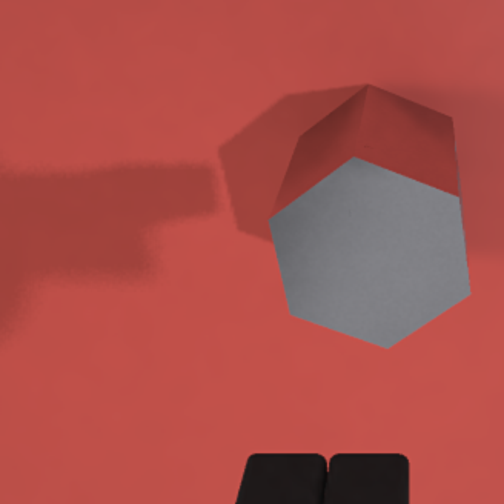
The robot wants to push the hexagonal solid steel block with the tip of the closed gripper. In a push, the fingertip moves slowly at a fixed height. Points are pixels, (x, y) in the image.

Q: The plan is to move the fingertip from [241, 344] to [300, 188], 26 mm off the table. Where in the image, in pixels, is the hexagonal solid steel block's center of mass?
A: [377, 208]

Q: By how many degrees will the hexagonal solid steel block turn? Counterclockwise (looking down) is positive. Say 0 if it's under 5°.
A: -46
